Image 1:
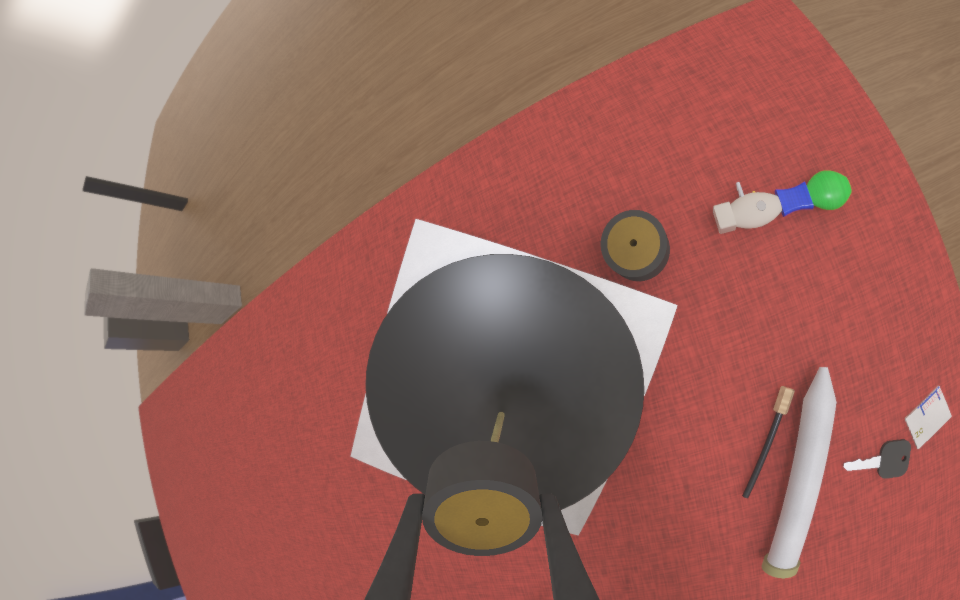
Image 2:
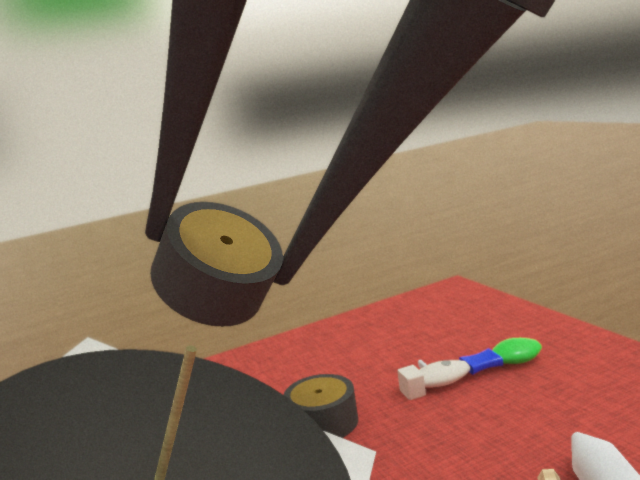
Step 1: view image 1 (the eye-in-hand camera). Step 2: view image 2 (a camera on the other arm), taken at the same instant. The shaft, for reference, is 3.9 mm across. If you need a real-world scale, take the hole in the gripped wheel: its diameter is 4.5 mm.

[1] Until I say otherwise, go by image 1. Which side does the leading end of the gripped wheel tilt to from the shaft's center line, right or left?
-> left
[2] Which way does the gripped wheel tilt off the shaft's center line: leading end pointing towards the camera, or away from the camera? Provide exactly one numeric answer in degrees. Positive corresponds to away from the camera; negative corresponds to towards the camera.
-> -12.4
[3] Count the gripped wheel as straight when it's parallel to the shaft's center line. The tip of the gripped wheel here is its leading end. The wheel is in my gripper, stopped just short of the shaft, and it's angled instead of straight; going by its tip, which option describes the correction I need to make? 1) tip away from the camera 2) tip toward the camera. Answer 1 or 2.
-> 1
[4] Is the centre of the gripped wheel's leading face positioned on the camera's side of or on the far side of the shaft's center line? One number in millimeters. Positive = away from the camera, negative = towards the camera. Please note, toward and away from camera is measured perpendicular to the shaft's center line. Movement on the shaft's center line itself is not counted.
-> -4
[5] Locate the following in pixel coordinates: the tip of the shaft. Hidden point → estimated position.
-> (489, 462)
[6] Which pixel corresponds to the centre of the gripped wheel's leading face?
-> (482, 480)
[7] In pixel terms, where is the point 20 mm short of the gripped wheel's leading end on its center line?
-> (482, 520)
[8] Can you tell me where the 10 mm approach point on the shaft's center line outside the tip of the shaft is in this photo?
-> (486, 473)
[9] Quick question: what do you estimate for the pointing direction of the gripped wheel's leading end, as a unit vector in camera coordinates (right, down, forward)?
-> [0.01, -0.30, 0.95]
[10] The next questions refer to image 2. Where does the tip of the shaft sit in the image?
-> (191, 348)
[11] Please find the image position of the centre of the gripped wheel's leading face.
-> (207, 284)
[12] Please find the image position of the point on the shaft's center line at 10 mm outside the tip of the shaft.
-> (197, 324)
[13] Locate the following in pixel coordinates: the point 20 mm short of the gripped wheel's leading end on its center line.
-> (225, 242)
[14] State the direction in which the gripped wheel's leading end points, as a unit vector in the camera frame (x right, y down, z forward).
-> [-0.40, 0.74, 0.54]
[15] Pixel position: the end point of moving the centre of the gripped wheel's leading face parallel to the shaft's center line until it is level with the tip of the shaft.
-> (193, 342)
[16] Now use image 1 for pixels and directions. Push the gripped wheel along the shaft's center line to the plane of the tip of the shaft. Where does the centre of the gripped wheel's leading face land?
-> (489, 454)
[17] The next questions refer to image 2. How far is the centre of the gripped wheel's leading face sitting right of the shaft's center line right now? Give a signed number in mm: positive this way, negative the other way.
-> 0
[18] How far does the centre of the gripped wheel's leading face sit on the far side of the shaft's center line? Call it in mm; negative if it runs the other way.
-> 4
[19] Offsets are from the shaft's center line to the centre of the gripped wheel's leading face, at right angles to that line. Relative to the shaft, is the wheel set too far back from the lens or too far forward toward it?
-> Too far back from the lens, 4 mm.
